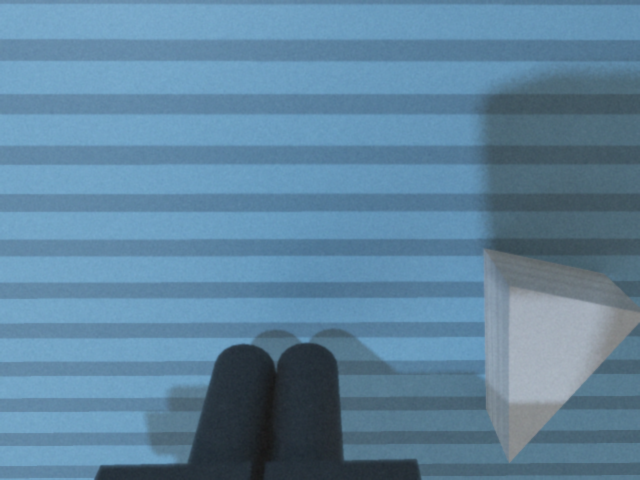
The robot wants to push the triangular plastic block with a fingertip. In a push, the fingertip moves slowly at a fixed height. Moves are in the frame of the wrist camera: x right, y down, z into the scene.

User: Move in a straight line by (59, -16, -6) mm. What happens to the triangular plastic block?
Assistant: It slides, and turns clockwise by about 50° (seen from above).
